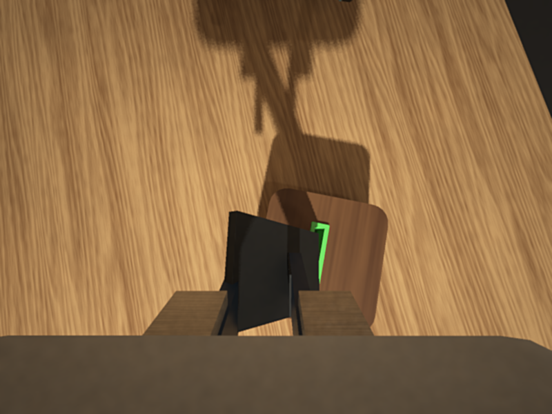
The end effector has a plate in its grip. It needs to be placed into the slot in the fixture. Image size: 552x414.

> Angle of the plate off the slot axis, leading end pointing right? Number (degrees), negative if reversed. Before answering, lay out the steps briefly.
Leading end at (315, 269)
50 mm back along its center line: (267, 269)
If it were straight, that would be at (334, 283)
The difference has a component of 65.3 px left
At about 2.37 px/mm, that's 65.3 / 2.37 = 27.6 mm
Its back end leans asin(27.6 / 50) = 34° that way, so its leading end points right
Answer: +34

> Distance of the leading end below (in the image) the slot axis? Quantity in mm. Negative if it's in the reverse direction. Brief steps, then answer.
Leading end at (315, 269), slot at (313, 262)
Gap along the axis ≈ 5.1 mm
Pushed straight in, it lands at (314, 268)
Its miss has a component of 5.9 px down in the image
Scale that way ≈ 1.65 px/mm
Offset = 5.9 / 1.65 = 3.6 mm
Answer: +3.6

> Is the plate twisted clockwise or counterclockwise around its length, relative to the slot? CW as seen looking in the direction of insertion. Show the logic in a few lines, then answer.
Across its leading end, its midline runs from (315, 233) to (316, 308)
Matched to the slot, that would run from (322, 234) to (309, 306)
So it's rolled about 11° counterclockwise
Answer: Counterclockwise

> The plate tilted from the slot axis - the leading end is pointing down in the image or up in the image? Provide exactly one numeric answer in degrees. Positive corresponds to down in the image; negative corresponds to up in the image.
+5

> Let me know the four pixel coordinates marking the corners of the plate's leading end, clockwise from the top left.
(312, 233), (318, 233), (319, 308), (312, 307)

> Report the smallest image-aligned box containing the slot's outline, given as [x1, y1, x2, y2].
[302, 226, 324, 301]

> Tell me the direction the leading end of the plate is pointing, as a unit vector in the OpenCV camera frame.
[0.55, 0.20, 0.81]
